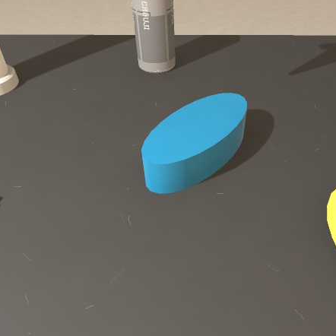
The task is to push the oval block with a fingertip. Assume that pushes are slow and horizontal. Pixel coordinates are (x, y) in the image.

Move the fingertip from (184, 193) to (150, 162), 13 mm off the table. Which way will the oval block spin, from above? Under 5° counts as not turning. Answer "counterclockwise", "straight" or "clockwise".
clockwise
